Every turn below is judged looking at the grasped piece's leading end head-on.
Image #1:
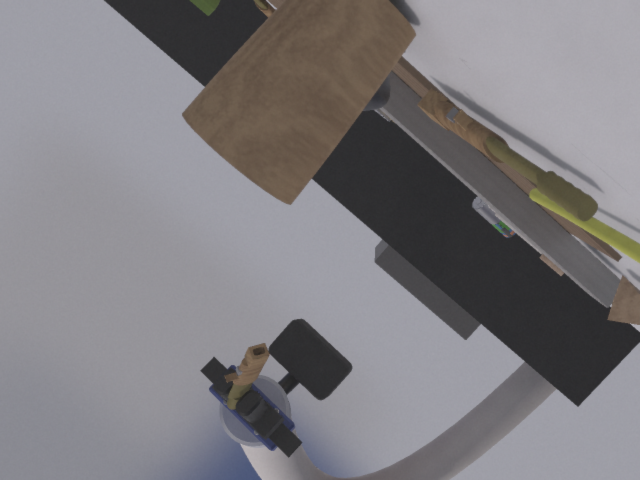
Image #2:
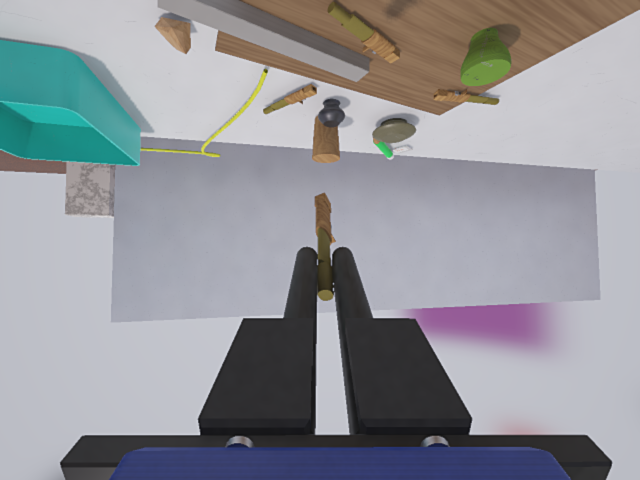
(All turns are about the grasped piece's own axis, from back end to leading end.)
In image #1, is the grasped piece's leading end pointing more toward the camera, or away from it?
toward
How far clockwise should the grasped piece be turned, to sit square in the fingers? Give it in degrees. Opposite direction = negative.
-26
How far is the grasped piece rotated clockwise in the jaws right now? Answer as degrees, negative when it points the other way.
26
